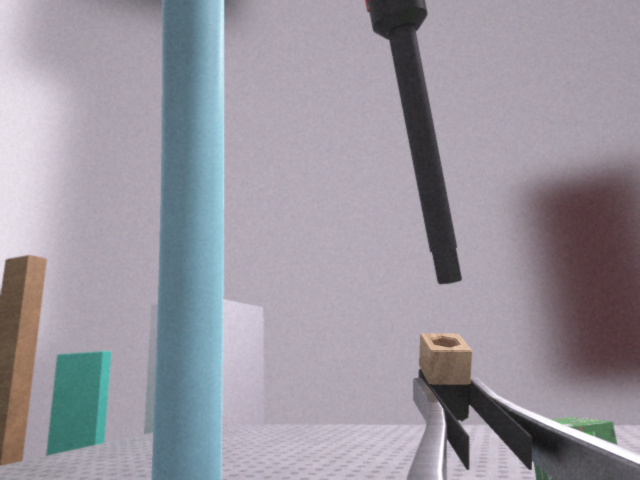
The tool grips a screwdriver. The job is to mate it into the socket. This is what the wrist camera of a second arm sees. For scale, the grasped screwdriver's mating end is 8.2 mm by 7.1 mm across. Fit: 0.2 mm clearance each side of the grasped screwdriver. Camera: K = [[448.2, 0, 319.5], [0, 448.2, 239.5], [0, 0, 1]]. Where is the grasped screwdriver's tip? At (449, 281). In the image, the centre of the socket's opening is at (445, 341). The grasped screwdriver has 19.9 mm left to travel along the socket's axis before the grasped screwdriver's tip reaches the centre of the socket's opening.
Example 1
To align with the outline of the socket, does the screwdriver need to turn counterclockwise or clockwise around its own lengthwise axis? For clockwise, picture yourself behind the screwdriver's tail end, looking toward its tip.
Counterclockwise

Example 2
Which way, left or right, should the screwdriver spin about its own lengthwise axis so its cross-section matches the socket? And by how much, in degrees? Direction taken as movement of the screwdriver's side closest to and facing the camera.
11° right

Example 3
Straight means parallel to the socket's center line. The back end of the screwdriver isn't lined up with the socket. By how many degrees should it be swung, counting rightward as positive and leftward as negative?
+13°

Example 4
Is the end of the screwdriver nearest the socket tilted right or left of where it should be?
right

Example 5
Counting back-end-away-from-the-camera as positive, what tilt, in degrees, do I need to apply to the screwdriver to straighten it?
-5 degrees

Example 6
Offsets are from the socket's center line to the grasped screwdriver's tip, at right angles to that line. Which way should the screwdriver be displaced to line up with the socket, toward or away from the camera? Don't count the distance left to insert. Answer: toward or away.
away
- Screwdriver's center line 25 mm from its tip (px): (434, 201)
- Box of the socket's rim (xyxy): [432, 336, 458, 346]
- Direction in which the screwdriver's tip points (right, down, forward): [0.19, 0.98, 0.02]
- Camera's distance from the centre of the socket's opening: 15.1 cm
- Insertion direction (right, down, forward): [0.00, 0.99, 0.16]
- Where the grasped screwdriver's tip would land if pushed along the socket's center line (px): (446, 343)
